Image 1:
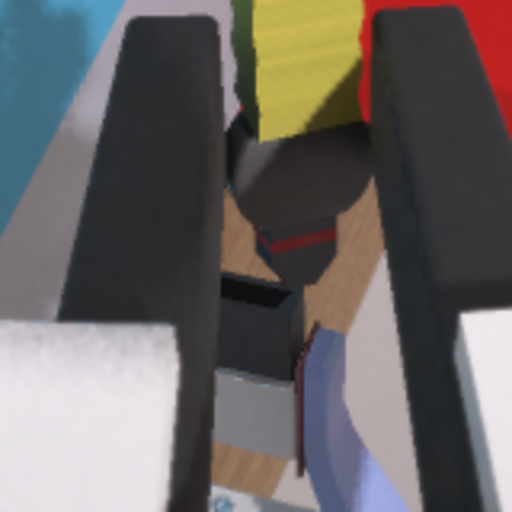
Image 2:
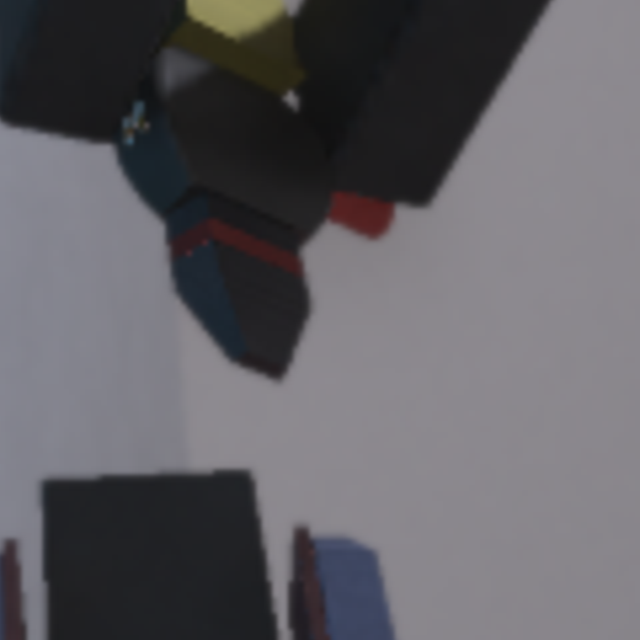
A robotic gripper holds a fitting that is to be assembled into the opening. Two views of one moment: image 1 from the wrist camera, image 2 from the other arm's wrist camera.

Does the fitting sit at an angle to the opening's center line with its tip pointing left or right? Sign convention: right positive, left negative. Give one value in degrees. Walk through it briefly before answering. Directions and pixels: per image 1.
Tip at (301, 283)
30 mm back along its center line: (296, 107)
If it were straight, that would be at (298, 106)
The difference has a component of 2.0 px left
At about 8.34 px/mm, that's 2.0 / 8.34 = 0.2 mm
Its rear end leans asin(0.2 / 30) = 0° that way
Answer: 0

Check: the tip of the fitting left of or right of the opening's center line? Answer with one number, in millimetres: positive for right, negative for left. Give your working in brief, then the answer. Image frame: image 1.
Tip at (301, 283), opening at (250, 293)
Gap along the axis ≈ 8.4 mm
Pushed straight in, it lands at (302, 324)
Its miss has a component of 50.4 px right
Scale that way ≈ 6.93 px/mm
Offset = 50.4 / 6.93 = 7.3 mm
Answer: +7.3

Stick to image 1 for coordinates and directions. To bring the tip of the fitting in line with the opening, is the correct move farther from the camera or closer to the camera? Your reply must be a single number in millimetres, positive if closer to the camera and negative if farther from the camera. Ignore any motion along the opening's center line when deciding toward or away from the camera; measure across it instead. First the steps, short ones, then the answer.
Image 1: tip at (301, 283), opening at (250, 293)
Image 2: tip at (262, 366), opening at (147, 505)
Let g be the gap along the axis, d the offset away from image 1's camera, and s the offset to the right in image 1
s ≈ 7.3 mm
In image 1 it looks 0.9 mm out along the axis: 0.7 g + 0.71 d - 0.02 s = 0.9
In image 2 it looks 8.8 mm out along the axis: 0.82 g - 0.53 d - 0.22 s = 8.8
Solving: g = 8.3 mm, d = -6.7 mm
Answer: -6.7

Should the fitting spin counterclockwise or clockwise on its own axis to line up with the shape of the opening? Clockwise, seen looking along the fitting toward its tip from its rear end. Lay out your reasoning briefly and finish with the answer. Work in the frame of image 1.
Across its tip, its midline runs from (285, 287) to (317, 279)
Matched to the opening, that would run from (285, 280) to (317, 286)
So it's rolled about 35° counterclockwise
Answer: clockwise
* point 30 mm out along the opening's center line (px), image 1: (241, 132)
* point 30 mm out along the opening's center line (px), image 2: (116, 197)
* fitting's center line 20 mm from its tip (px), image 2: (226, 171)
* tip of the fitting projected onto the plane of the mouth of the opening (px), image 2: (279, 464)
